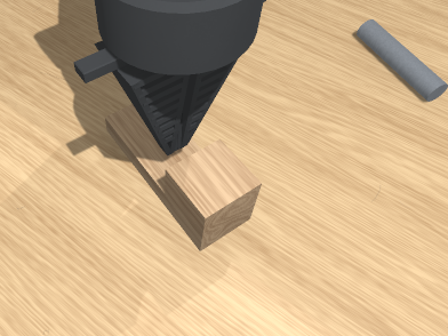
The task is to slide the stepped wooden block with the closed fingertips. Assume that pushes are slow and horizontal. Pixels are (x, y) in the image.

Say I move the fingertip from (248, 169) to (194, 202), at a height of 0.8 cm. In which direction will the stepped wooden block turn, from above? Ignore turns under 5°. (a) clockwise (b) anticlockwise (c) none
a
